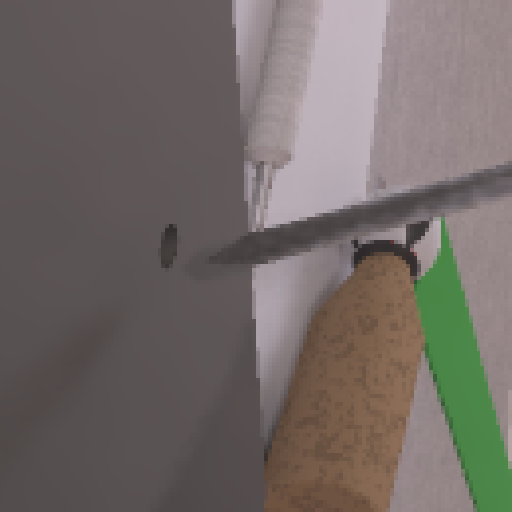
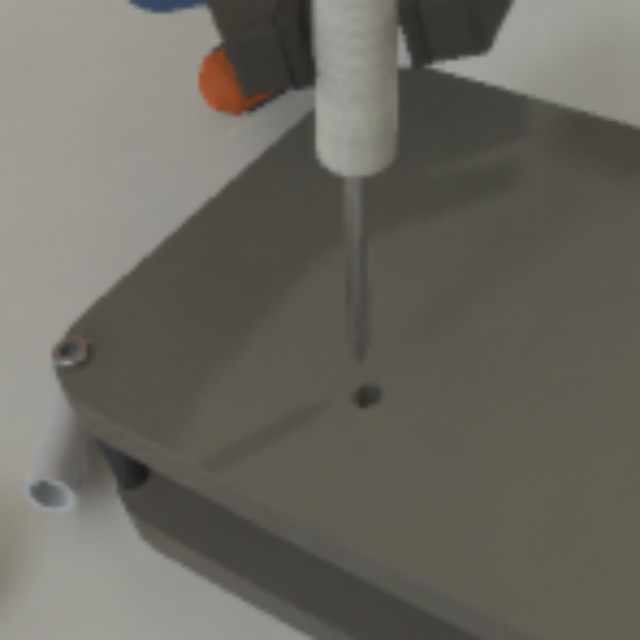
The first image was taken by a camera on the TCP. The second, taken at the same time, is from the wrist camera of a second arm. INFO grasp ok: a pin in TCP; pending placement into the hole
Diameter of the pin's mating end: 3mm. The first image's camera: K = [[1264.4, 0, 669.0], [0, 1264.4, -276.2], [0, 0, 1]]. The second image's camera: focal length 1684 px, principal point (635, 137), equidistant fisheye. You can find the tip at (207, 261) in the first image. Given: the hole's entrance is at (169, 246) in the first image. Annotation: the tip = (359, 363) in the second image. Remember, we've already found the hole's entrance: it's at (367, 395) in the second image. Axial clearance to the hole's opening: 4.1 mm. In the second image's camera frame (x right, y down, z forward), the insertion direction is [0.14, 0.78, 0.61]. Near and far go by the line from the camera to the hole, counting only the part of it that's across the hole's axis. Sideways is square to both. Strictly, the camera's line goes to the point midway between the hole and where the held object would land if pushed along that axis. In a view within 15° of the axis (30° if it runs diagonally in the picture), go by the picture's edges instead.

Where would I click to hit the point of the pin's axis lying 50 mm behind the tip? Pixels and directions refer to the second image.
(356, 53)
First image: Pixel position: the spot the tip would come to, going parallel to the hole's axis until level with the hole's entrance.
(164, 262)
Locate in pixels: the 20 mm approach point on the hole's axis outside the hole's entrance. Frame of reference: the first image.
(379, 242)
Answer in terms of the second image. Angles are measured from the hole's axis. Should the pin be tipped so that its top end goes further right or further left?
left
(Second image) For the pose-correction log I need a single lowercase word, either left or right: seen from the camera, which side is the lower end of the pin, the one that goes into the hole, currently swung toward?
left
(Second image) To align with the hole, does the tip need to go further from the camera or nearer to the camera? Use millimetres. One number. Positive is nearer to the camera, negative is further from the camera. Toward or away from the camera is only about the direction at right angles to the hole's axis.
1
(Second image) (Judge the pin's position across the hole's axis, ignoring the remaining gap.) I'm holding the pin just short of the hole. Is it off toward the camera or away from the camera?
It's off away from the camera.
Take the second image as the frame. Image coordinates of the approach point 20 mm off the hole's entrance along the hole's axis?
(325, 276)
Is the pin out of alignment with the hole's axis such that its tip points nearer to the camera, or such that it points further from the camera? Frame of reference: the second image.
further
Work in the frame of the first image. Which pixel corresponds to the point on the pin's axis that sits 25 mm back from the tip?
(457, 194)
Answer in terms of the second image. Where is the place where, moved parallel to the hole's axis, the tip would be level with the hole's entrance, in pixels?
(367, 386)
